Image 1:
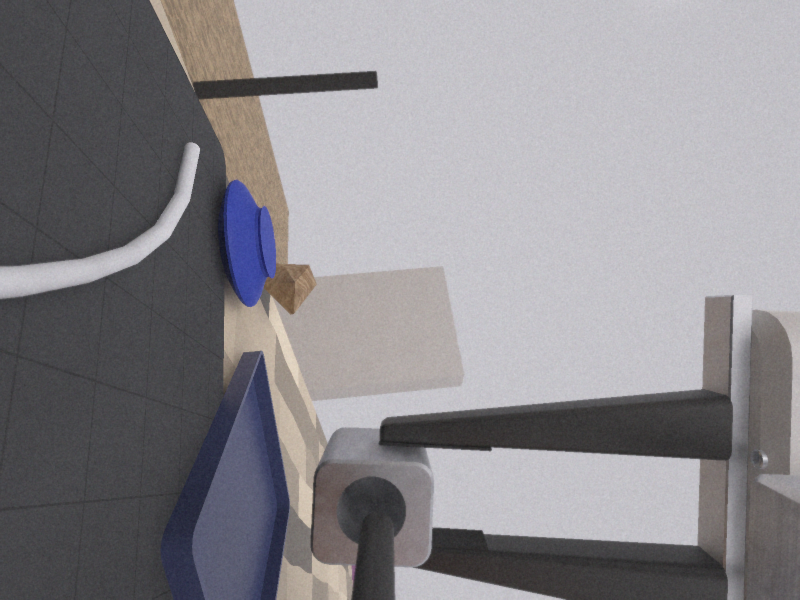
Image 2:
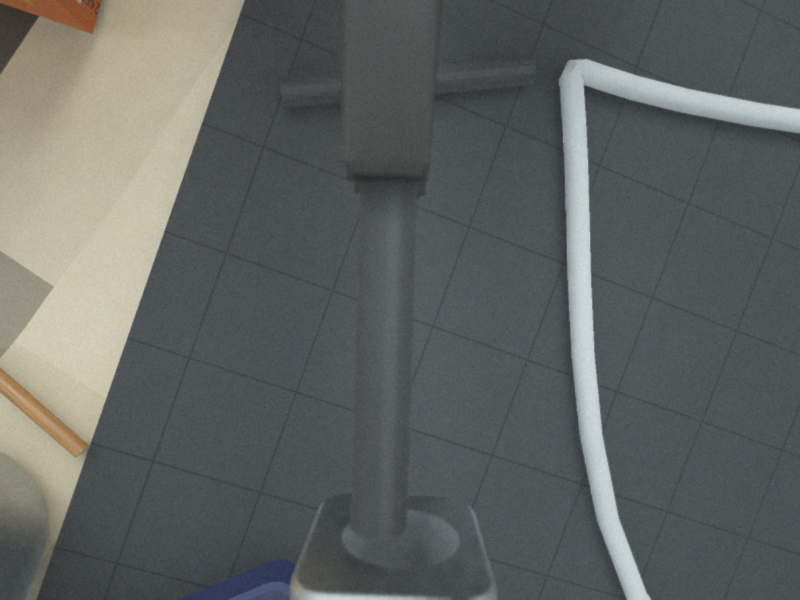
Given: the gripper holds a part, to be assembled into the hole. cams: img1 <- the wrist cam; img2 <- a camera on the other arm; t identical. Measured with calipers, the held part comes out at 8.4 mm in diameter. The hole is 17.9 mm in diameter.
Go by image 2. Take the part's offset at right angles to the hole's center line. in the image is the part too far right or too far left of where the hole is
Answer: too far left
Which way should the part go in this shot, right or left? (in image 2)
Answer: It should go right.
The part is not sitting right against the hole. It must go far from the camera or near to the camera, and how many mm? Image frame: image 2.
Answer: Far from the camera, by 2 mm.
